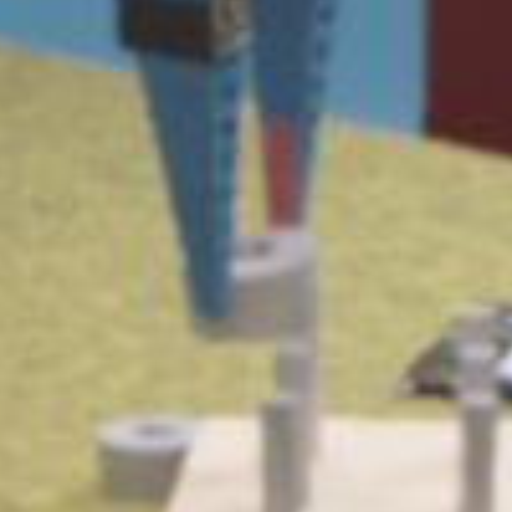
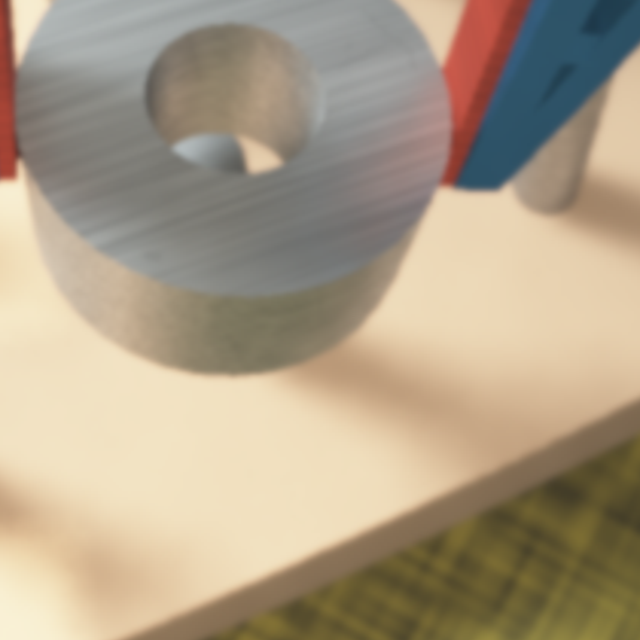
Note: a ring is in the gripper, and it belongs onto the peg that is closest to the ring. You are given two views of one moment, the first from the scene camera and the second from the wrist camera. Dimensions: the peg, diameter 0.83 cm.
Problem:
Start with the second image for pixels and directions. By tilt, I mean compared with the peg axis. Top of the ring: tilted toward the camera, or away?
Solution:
Toward
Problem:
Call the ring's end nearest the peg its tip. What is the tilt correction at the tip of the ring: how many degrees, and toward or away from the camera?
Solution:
2.3° toward the camera
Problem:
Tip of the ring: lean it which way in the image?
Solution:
Right
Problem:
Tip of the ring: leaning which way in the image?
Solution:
Left
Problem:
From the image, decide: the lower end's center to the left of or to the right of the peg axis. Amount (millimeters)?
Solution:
Right, 1.1 mm
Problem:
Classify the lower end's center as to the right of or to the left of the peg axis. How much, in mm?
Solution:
Right, 1.1 mm
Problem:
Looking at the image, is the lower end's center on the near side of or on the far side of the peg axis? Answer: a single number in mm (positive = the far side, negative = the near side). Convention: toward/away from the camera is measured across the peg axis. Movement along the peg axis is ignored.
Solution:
-7.8
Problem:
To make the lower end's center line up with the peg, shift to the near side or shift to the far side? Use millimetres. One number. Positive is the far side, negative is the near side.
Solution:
7.8
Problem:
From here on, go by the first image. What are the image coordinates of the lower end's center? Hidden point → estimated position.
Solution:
(255, 318)
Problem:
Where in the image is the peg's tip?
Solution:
(291, 349)
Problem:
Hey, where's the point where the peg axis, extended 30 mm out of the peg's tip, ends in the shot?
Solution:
(290, 208)
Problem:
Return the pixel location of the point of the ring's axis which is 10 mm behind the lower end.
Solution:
(250, 273)
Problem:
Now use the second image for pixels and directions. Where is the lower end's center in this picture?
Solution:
(221, 199)
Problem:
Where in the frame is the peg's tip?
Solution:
(199, 163)
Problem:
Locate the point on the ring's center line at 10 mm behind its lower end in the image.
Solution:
(230, 133)
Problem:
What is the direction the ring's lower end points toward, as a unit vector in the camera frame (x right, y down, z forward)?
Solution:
[0.04, 0.33, 0.94]
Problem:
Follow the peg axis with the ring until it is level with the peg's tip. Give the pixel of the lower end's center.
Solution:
(229, 237)
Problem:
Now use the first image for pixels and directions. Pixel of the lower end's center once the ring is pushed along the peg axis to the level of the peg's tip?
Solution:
(256, 348)
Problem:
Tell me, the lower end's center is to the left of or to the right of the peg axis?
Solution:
Left
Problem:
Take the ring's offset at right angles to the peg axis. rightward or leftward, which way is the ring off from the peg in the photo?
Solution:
leftward
